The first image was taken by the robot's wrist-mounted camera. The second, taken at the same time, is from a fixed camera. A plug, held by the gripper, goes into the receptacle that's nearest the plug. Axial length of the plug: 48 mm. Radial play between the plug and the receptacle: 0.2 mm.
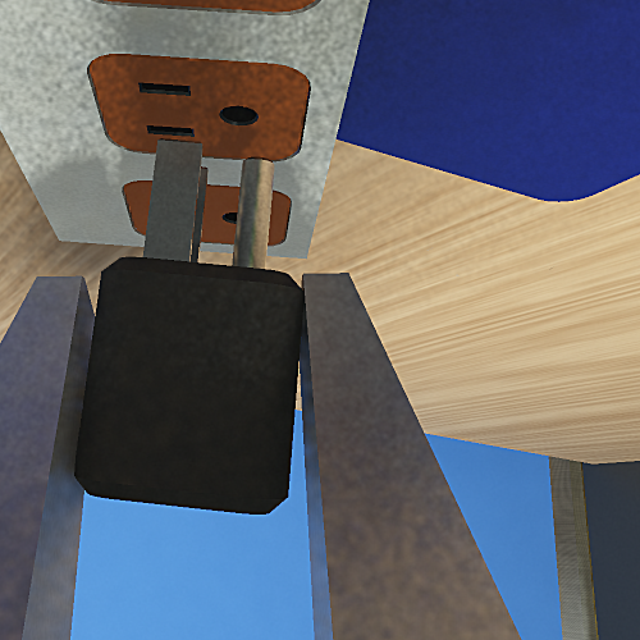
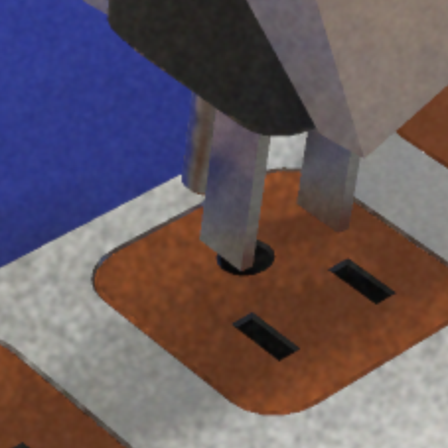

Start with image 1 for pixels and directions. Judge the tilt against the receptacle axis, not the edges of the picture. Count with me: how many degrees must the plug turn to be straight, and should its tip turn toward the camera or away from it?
10 degrees, away from the camera.

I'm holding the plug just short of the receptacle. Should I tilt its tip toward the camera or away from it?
Away from the camera.

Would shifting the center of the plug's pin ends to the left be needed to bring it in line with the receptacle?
Yes

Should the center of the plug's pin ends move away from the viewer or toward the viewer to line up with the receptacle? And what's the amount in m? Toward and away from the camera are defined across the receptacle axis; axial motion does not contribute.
Away, 0.0022 m

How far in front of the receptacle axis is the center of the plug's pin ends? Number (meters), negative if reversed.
0.0022

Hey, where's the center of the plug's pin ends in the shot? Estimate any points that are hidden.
[219, 157]

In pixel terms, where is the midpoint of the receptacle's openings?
[200, 113]

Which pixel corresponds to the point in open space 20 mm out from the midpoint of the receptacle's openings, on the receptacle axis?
[187, 233]

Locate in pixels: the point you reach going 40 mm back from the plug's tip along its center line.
[188, 437]

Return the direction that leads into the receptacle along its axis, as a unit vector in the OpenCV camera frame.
[0.08, -0.91, 0.41]

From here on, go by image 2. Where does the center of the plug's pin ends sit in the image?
[241, 212]

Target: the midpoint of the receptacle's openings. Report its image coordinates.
[281, 284]

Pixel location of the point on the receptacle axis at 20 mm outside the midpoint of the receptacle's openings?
[275, 128]

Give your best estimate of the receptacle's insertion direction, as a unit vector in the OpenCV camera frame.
[-0.02, 0.80, 0.60]

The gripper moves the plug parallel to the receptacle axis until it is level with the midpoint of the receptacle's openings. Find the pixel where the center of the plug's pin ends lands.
[244, 275]

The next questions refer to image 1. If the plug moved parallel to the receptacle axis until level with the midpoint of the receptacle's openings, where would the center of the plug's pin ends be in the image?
[223, 108]

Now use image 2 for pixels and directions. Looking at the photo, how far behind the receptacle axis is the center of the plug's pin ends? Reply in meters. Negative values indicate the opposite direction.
0.0016

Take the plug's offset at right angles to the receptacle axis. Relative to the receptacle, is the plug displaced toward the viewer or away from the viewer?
Away from the viewer

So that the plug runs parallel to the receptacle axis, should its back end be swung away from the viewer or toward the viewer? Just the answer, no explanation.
Toward

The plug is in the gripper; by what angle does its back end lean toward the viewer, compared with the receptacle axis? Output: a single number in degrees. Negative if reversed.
-5
